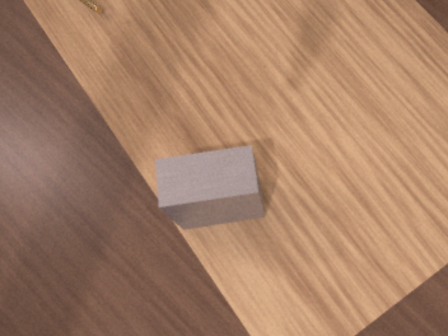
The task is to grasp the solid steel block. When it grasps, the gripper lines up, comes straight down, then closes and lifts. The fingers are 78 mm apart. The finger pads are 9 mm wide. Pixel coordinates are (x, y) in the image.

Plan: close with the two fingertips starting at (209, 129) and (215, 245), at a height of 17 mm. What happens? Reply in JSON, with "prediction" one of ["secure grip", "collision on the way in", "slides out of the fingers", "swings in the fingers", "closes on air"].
{"prediction": "secure grip"}
